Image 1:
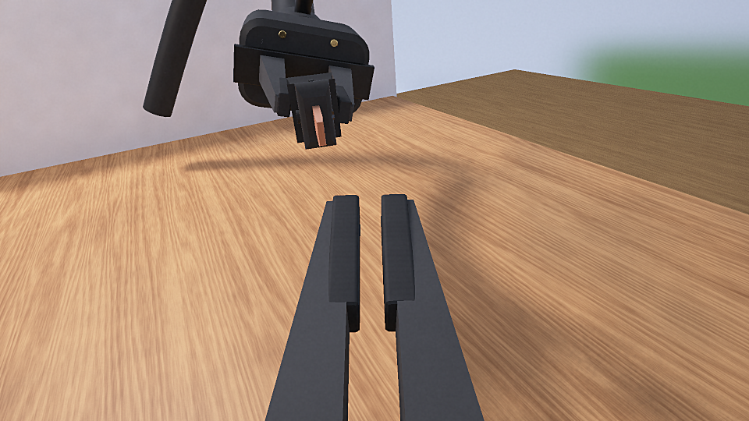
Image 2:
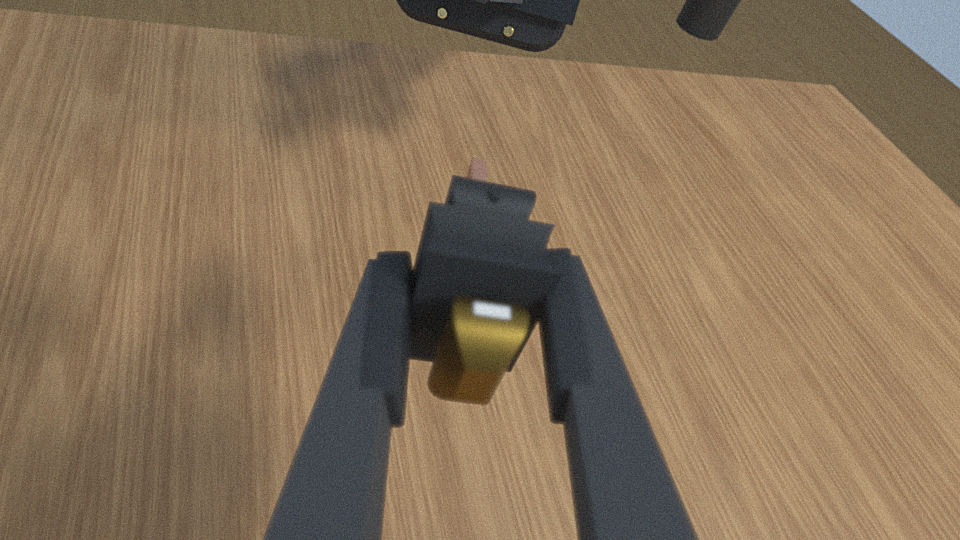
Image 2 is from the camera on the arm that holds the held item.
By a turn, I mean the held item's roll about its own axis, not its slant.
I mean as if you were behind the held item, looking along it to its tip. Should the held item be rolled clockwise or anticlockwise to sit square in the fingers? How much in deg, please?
anticlockwise, 15°
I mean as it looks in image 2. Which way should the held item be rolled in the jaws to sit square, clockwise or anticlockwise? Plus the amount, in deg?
anticlockwise, 15°
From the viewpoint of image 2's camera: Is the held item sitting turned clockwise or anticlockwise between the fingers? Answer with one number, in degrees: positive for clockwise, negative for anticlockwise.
15
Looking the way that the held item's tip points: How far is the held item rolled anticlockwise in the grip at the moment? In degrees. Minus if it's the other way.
-15
